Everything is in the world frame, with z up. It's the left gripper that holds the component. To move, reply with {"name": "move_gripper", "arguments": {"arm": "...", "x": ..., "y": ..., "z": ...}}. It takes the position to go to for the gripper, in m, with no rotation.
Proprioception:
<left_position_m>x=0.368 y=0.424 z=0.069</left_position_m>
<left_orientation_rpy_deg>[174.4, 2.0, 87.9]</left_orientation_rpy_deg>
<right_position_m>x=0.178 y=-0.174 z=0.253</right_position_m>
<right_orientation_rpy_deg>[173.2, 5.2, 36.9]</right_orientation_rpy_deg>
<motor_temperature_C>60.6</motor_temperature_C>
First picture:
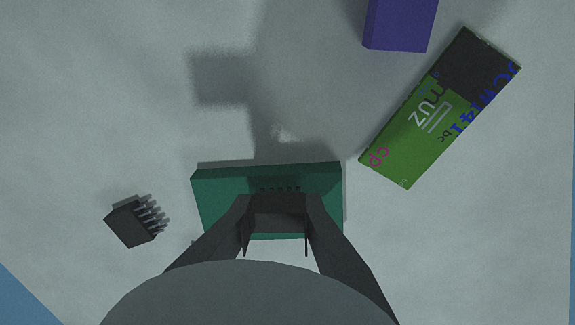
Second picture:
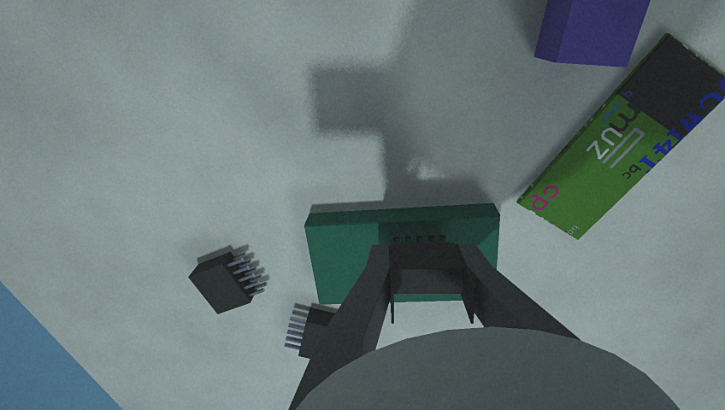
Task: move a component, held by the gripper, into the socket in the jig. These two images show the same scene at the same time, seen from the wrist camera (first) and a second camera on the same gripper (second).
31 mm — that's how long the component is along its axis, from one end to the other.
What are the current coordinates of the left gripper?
x=0.368 y=0.424 z=0.069
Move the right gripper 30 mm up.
{"name": "move_gripper", "arguments": {"arm": "right", "x": 0.178, "y": -0.174, "z": 0.283}}
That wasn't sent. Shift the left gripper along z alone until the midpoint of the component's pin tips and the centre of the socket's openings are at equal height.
{"name": "move_gripper", "arguments": {"arm": "left", "x": 0.368, "y": 0.424, "z": 0.068}}
